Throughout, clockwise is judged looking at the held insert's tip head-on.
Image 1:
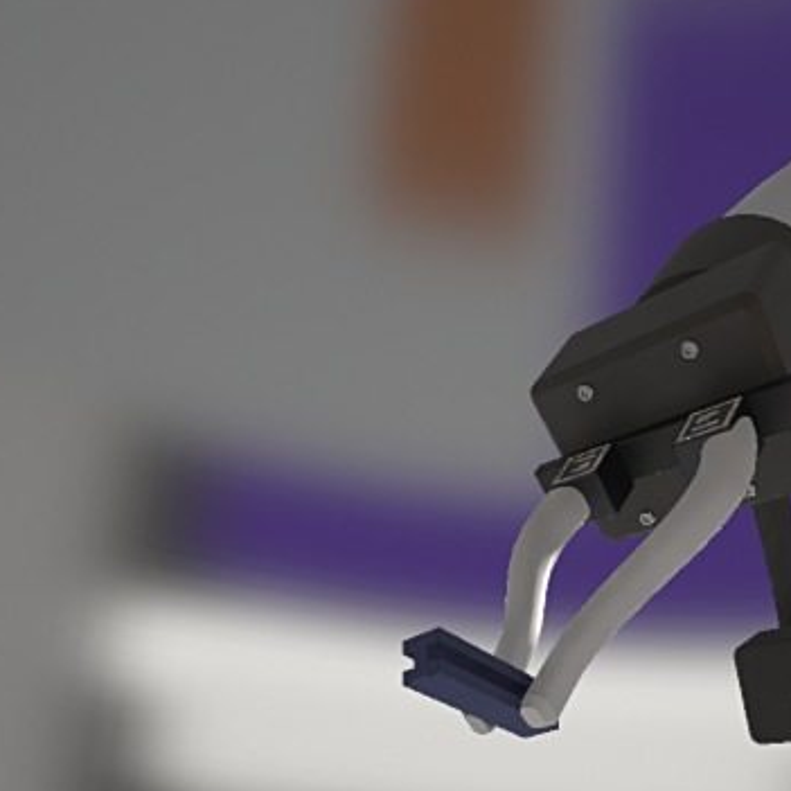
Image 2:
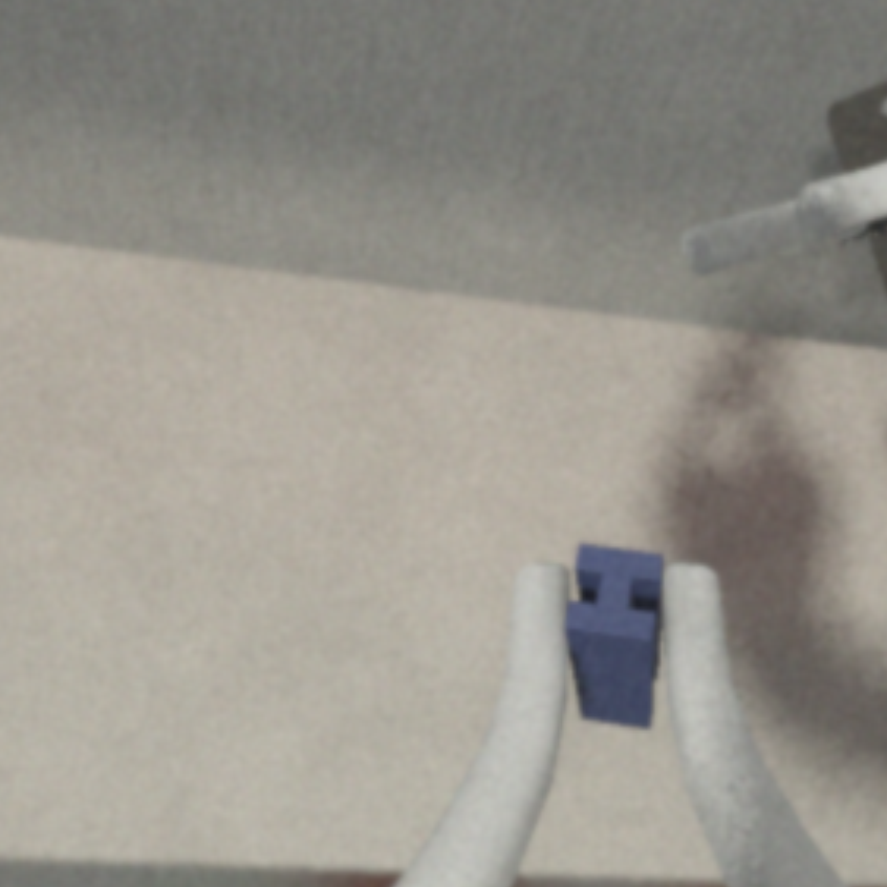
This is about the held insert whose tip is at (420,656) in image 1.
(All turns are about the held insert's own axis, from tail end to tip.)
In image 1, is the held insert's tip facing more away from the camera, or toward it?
Toward
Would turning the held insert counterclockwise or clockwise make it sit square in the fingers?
Clockwise
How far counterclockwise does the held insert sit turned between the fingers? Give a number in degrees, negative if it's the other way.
9
